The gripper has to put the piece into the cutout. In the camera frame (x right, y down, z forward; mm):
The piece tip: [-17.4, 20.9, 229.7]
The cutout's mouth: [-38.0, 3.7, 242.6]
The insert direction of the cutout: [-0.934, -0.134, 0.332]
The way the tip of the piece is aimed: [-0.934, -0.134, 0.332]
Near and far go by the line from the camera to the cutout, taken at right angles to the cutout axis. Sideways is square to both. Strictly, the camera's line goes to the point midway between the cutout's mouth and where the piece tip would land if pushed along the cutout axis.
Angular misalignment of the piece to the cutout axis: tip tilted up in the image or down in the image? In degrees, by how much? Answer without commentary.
0°
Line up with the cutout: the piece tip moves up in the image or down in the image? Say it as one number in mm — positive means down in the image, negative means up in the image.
-14.4
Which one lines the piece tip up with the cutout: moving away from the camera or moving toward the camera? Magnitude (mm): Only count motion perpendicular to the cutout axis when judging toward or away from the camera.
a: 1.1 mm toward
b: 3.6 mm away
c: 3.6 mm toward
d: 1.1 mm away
b
